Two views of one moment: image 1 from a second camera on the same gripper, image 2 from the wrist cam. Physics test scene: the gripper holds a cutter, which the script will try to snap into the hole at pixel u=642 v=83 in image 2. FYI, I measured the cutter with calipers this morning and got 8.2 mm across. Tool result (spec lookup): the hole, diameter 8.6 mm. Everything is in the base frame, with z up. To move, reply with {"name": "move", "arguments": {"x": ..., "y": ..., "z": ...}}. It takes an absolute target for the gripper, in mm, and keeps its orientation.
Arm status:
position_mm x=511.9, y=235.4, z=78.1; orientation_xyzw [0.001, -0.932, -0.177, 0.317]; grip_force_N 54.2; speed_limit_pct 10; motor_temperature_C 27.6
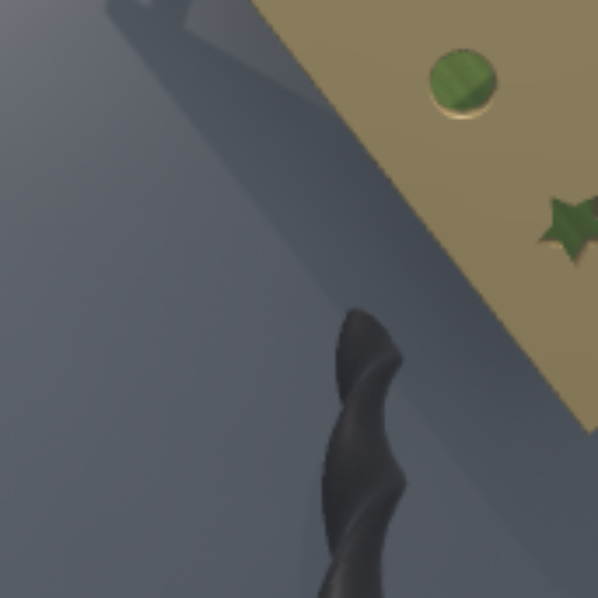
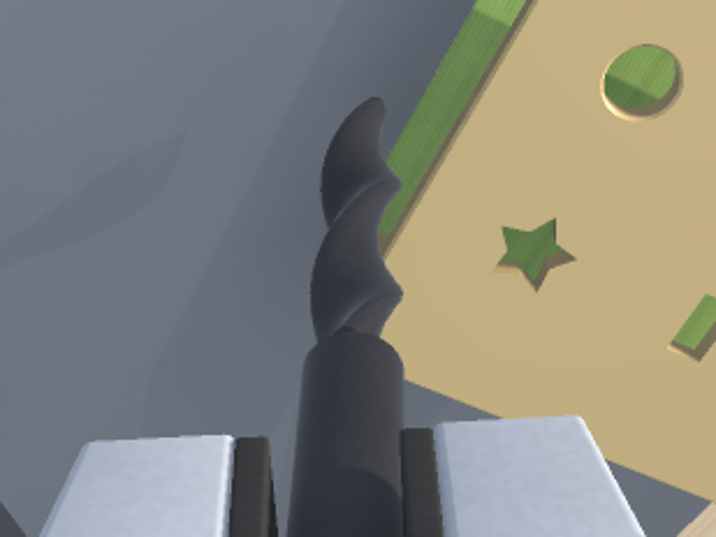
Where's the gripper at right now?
x=511.9, y=235.4, z=78.1
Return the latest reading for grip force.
54.2 N
